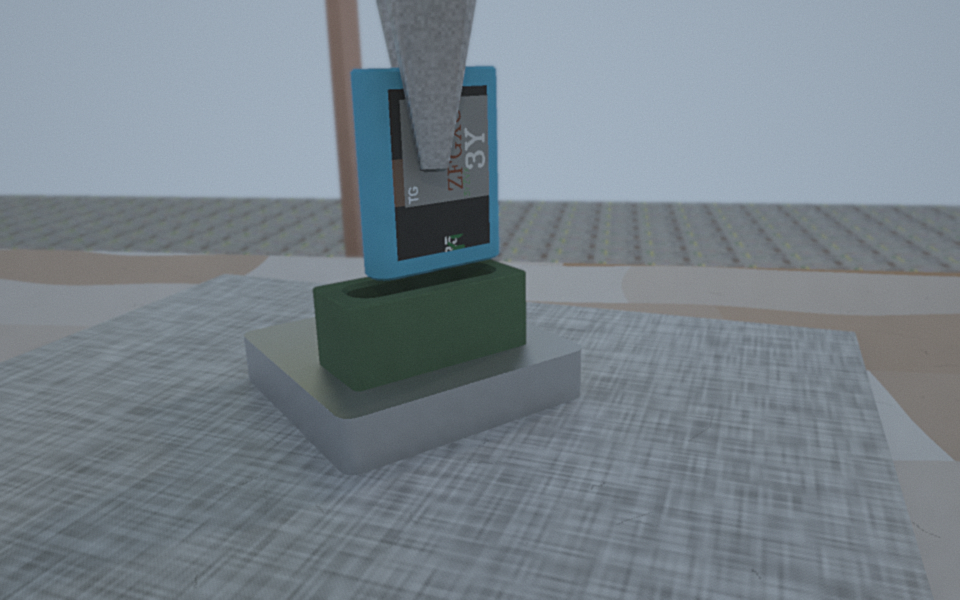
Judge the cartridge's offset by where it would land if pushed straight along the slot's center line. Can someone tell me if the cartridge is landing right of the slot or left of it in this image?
It's landing right of it.
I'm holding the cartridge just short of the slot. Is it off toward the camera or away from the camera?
It's off away from the camera.
